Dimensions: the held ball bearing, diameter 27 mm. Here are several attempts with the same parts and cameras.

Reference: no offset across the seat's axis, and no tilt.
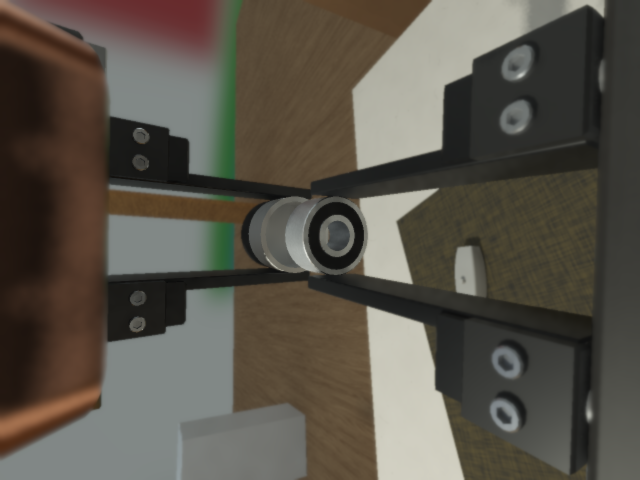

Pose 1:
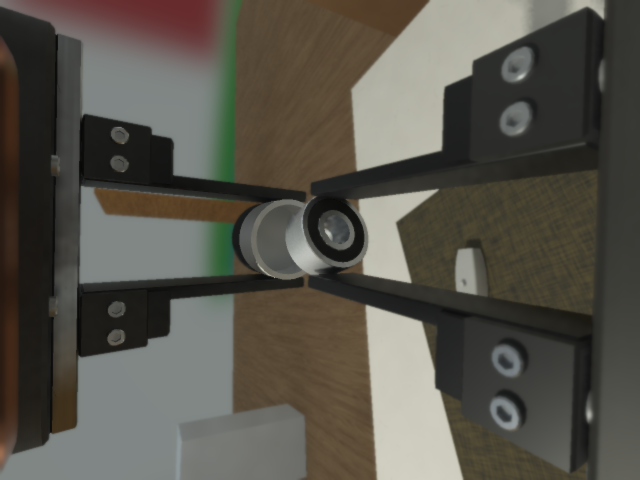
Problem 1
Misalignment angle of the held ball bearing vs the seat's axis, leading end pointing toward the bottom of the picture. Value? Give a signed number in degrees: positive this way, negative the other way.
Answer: 20

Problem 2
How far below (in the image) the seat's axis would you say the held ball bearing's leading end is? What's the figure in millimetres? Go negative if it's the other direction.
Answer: 0

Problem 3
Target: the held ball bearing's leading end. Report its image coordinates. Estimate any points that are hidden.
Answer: [318, 241]

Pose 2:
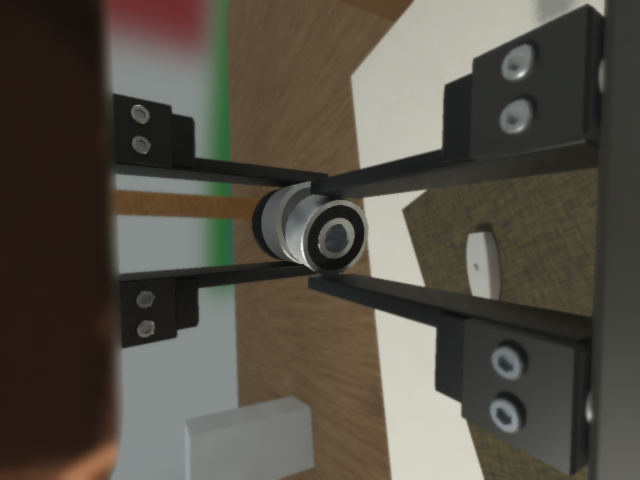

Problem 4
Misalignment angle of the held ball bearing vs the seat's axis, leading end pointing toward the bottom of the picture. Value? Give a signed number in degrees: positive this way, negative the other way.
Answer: -14

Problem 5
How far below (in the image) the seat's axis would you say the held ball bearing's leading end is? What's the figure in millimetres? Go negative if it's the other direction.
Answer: 2

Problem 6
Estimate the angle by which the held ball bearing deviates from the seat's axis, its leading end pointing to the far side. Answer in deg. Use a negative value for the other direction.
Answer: 1

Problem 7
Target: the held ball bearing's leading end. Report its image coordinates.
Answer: [318, 229]
